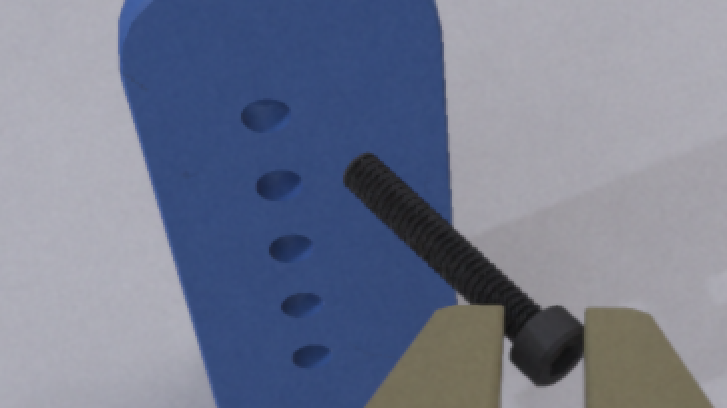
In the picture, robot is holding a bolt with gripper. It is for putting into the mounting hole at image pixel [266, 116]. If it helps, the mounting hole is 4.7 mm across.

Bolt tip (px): [358, 169]
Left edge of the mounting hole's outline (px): [241, 119]
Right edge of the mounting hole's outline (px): [290, 113]
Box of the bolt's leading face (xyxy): [341, 151, 375, 187]
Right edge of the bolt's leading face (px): [375, 158]
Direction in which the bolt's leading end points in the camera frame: [-0.67, -0.57, 0.48]
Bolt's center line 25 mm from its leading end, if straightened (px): [393, 405]
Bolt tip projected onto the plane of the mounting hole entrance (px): [345, 82]

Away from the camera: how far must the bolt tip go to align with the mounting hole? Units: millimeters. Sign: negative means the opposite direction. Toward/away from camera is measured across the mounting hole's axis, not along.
3.3
